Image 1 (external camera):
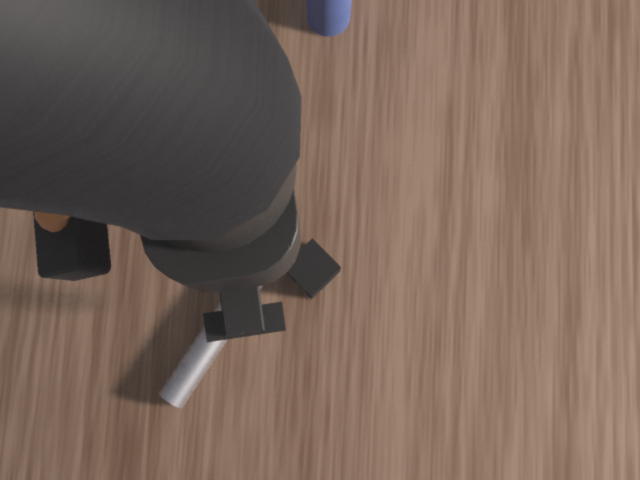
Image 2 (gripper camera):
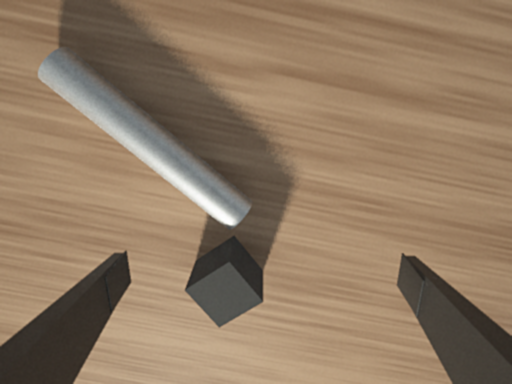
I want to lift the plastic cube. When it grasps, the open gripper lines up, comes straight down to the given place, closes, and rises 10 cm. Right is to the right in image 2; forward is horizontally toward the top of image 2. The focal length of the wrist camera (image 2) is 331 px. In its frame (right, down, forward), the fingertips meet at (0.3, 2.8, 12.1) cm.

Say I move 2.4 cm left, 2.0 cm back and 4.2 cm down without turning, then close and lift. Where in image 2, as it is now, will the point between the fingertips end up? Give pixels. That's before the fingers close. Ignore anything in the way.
(215, 255)

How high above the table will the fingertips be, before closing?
1.4 cm

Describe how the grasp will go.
A finger catches its edge, and pushes it aside.

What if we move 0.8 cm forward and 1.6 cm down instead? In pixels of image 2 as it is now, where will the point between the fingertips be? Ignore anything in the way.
(263, 227)

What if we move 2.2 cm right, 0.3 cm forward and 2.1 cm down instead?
(315, 235)

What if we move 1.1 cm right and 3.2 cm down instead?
(286, 229)

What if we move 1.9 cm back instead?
(262, 310)

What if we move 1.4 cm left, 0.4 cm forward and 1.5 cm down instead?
(227, 239)

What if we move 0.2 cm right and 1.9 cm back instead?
(268, 310)
